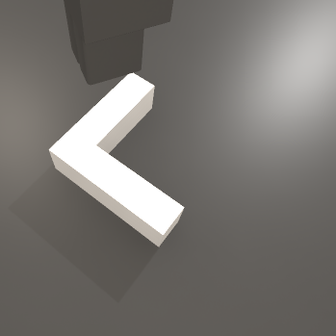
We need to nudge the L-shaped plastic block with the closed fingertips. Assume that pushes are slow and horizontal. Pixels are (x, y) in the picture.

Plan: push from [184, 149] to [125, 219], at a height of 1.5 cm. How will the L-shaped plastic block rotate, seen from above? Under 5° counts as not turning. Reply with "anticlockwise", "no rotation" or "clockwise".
clockwise
